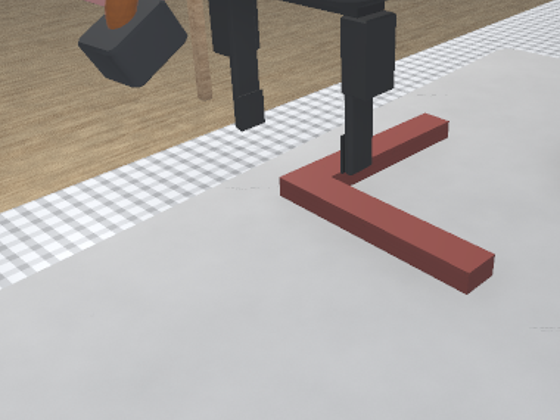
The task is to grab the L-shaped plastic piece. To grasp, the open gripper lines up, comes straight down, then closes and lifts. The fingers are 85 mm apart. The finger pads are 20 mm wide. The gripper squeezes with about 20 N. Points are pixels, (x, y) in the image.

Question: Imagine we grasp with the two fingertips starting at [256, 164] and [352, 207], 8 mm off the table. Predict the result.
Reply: A finger hits the L-shaped plastic piece on the way in.
